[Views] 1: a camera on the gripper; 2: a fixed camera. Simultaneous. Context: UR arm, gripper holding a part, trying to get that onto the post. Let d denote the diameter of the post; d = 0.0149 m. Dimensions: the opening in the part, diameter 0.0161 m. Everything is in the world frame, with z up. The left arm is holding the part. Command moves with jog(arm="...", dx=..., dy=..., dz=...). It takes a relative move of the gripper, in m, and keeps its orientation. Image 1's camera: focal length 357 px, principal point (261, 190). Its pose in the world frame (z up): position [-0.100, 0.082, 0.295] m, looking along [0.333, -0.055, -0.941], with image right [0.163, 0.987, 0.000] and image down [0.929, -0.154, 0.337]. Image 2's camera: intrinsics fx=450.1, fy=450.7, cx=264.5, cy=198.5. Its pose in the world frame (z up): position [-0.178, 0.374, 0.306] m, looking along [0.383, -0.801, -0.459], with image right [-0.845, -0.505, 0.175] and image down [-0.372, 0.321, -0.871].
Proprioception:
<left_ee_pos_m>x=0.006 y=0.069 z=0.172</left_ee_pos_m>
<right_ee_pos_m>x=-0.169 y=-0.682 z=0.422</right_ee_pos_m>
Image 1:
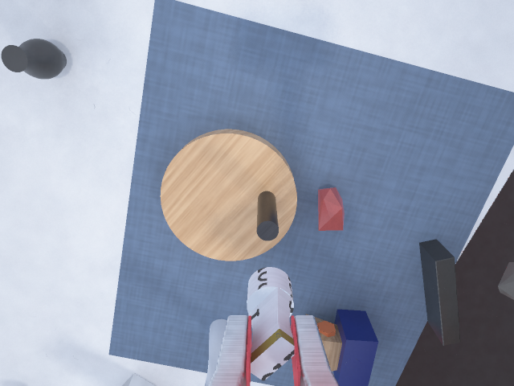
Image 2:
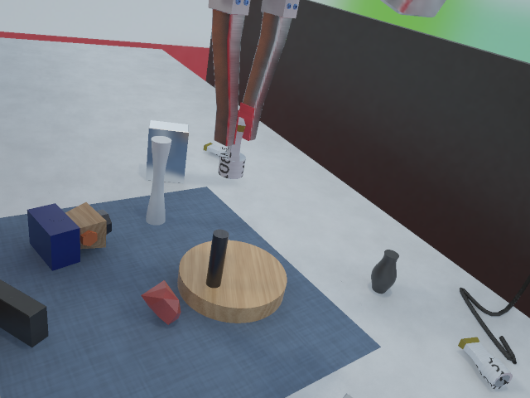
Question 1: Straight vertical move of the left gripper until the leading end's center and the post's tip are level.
jog(arm="left", dx=0.000, dy=0.000, dz=-0.062)
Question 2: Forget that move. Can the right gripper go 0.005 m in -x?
jog(arm="right", dx=-0.005, dy=0.000, dz=0.000)
